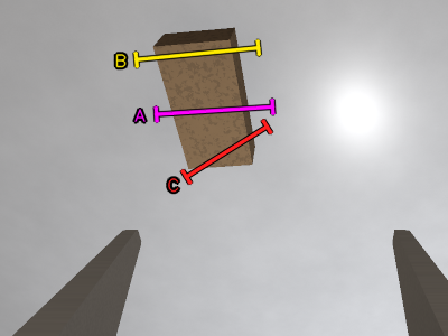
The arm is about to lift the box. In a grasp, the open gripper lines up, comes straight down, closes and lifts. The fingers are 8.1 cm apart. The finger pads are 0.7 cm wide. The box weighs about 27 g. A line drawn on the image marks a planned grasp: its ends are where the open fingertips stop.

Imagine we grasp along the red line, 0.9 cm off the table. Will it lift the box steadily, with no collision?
No
